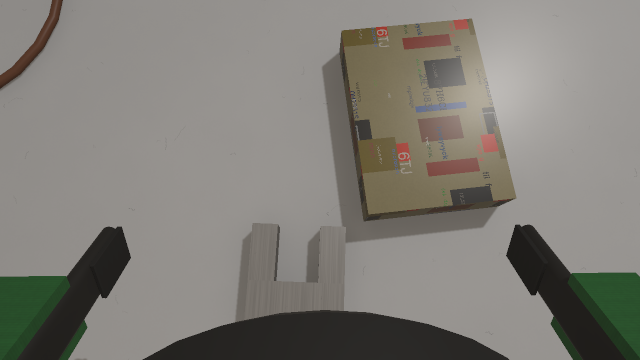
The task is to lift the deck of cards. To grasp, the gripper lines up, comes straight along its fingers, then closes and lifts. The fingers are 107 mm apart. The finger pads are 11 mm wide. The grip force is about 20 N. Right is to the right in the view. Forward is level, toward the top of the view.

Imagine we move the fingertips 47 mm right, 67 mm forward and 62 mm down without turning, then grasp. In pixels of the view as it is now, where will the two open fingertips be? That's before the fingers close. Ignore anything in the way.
(305, 115) and (530, 115)

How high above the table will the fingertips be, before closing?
9 mm

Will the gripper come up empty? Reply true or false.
false
